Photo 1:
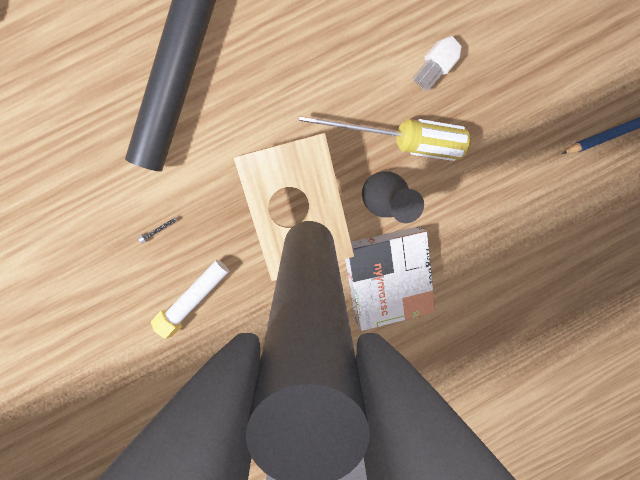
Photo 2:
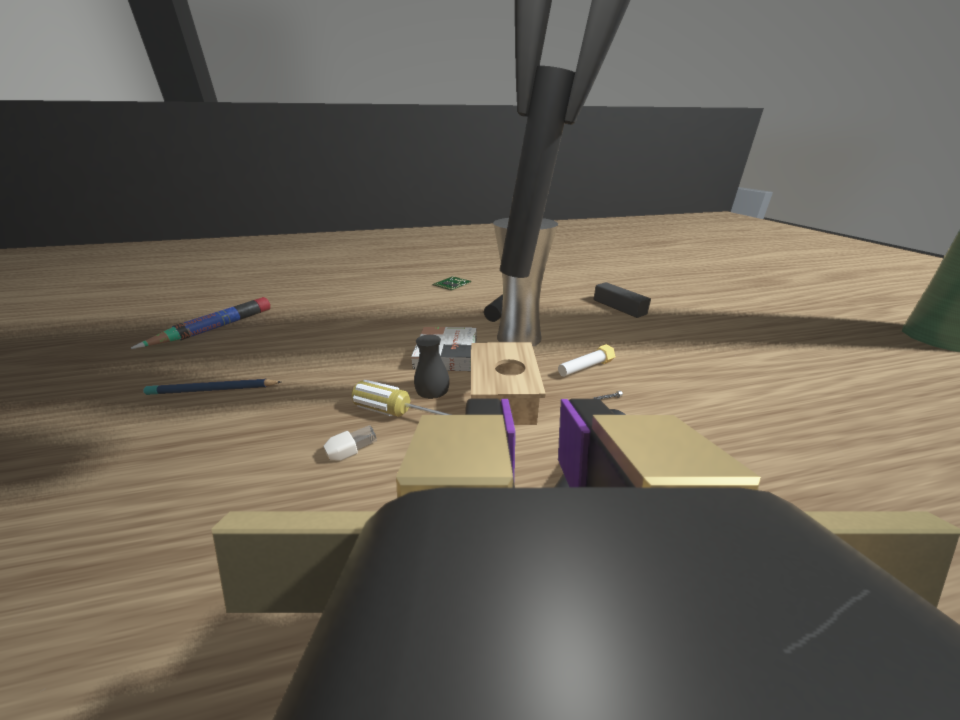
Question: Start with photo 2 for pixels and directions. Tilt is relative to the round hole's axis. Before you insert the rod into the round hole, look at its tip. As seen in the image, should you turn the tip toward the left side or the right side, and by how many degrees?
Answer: The right side, 9 degrees

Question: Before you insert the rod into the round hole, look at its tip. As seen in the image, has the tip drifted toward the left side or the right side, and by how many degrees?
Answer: The left side, 9 degrees

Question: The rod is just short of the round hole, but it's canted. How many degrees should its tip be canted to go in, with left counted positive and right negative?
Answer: -9°
